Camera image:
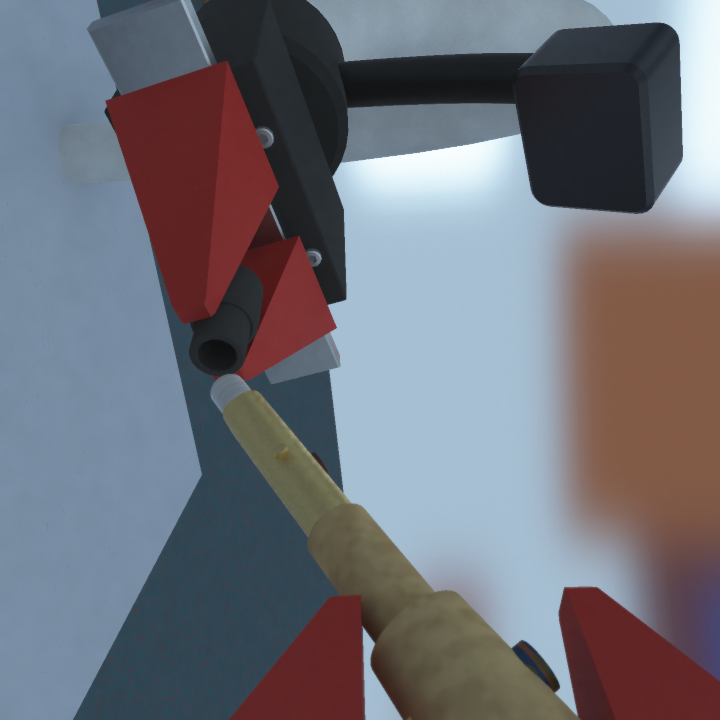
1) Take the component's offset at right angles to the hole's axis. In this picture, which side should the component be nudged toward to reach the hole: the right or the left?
It should be nudged toward the left.

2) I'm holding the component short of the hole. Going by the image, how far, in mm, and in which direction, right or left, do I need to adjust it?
2.9 mm, left

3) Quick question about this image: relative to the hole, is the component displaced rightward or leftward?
It's displaced rightward.

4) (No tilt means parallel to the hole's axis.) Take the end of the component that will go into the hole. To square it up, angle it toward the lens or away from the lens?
Toward the lens

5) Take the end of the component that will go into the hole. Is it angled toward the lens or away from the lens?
Away from the lens

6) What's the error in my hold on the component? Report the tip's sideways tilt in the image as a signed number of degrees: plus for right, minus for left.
-29°

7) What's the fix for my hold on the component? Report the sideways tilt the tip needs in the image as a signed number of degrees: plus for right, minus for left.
29°

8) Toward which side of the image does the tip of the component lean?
Left
